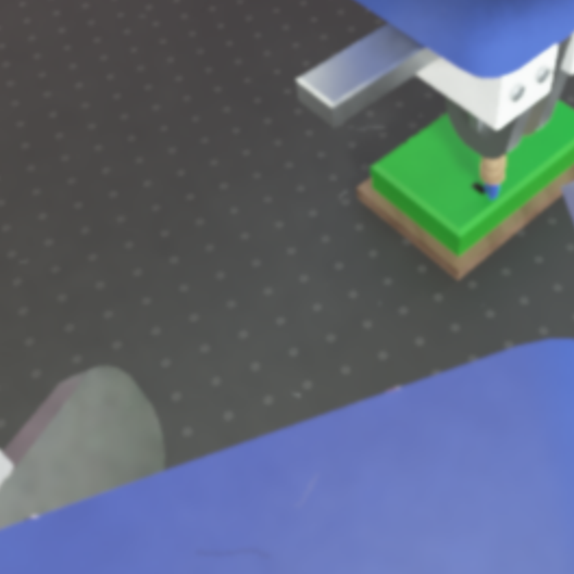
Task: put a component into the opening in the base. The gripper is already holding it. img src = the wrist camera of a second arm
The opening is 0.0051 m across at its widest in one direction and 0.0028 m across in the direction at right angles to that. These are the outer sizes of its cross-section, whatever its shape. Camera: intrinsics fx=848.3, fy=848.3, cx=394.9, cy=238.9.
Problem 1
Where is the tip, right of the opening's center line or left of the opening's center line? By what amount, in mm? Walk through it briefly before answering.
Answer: Tip at (490, 196), opening at (479, 188)
Gap along the axis ≈ 0.2 mm
Pushed straight in, it lands at (490, 197)
Its miss has a component of 12.3 px right
Scale that way ≈ 3.56 px/mm
Offset = 12.3 / 3.56 = 3.5 mm
Answer: 3.5 mm right

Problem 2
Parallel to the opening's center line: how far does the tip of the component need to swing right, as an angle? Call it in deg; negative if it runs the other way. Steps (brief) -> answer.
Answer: Tip at (490, 196)
10 mm back along its center line: (492, 174)
If it were straight, that would be at (493, 172)
The difference has a component of 1.2 px left
At about 3.71 px/mm, that's 1.2 / 3.71 = 0.3 mm
Its tail end leans asin(0.3 / 10) = 2° that way, so its tip points right
Answer: -2

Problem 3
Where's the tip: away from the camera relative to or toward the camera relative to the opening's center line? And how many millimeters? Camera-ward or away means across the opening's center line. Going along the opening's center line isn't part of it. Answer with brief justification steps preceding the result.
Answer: Tip at (490, 196), opening at (479, 188)
Gap along the axis ≈ 0.2 mm
Pushed straight in, it lands at (490, 197)
Its miss has a component of 7.4 px toward the camera
Scale that way ≈ 2.69 px/mm
Offset = 7.4 / 2.69 = 2.8 mm
Answer: 2.8 mm toward

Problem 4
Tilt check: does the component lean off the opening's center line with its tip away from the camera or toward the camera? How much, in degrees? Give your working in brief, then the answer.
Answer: Tip at (490, 196)
10 mm back along its center line: (492, 174)
If it were straight, that would be at (493, 172)
The difference has a component of 1.4 px toward the camera
At about 2.75 px/mm, that's 1.4 / 2.75 = 0.5 mm
Its tail end leans asin(0.5 / 10) = 3° that way, so its tip points away from the camera
Answer: 3° away

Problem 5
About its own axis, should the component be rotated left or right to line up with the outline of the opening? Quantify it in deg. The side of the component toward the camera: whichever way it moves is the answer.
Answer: Can't tell exactly from this view: somewhere between 7° right and 47° right. A closer look or another angle would help.
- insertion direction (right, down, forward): [0.01, 0.61, 0.80]
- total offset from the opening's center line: 4.4 mm
